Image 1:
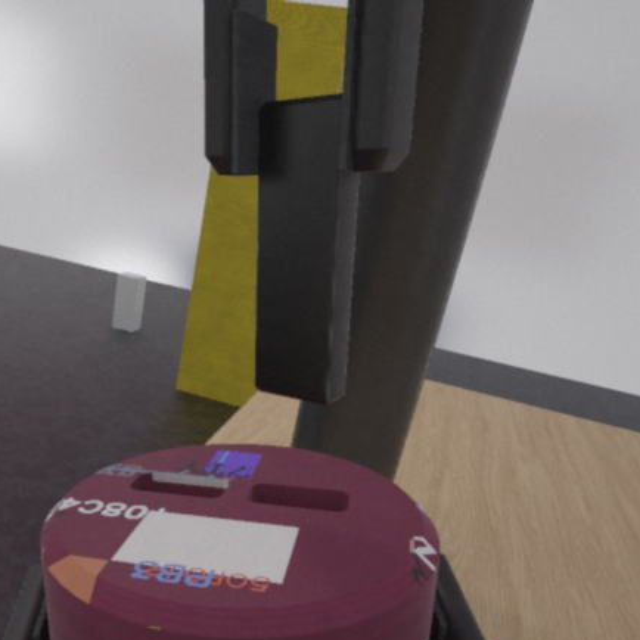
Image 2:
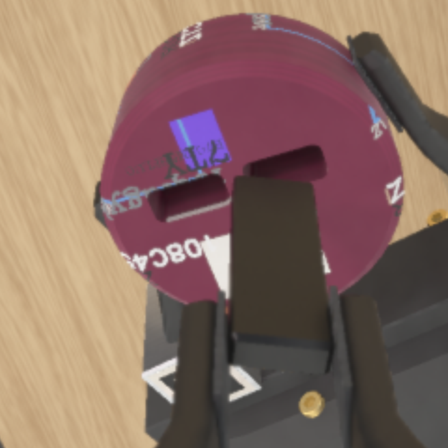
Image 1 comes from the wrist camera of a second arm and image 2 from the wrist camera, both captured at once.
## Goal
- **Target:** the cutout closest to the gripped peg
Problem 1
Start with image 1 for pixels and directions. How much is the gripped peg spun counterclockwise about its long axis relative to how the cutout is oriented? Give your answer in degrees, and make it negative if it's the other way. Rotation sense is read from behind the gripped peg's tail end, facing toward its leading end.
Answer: -25
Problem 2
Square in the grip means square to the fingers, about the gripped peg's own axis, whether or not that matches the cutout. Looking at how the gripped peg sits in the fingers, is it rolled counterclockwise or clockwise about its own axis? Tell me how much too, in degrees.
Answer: clockwise, 10°
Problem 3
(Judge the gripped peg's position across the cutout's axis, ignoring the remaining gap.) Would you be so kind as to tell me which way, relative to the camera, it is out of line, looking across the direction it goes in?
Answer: Away from the camera
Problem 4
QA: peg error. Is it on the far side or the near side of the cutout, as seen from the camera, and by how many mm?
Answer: Far side, 4.4 mm
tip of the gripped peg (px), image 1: (298,395)
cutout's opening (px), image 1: (298,496)
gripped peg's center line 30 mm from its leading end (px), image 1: (309,128)
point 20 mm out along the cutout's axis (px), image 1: (305,337)
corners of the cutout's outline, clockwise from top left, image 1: (254,482), (350,491), (347,512), (244,501)
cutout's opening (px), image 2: (285,170)
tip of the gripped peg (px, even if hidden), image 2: (271,190)
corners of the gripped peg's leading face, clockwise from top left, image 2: (238,176), (308,183), (304,204), (235,197)
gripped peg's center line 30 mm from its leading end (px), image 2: (279,339)
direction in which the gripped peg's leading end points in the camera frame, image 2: [0.04, -0.50, 0.87]
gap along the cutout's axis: 11.8 mm
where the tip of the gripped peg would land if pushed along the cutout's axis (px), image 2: (269,148)
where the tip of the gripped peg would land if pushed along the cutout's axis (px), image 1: (294,482)
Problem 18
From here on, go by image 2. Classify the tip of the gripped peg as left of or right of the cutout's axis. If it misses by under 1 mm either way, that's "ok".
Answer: left
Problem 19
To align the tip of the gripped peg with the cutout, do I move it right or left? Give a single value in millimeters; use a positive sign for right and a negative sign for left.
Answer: 2.1
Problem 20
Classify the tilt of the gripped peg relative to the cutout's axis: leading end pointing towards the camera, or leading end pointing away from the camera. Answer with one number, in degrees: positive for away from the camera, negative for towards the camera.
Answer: 0
